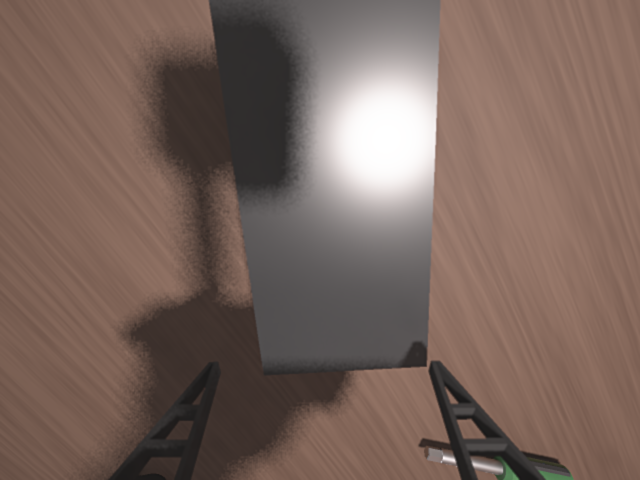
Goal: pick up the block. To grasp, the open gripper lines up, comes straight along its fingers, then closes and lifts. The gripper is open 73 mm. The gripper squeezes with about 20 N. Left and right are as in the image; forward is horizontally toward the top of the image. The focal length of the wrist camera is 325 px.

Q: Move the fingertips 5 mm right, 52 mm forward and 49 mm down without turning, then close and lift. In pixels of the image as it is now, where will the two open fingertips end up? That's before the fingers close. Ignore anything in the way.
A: (253, 194) and (418, 192)

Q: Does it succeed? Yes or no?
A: Yes
